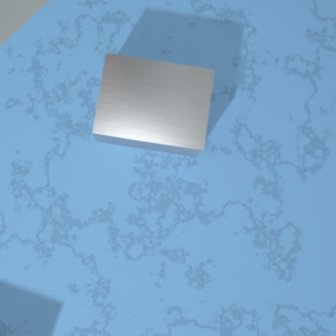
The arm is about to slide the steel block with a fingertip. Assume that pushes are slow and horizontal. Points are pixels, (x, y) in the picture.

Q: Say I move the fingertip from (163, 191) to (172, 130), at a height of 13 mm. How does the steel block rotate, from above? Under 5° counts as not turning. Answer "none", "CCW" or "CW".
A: CCW
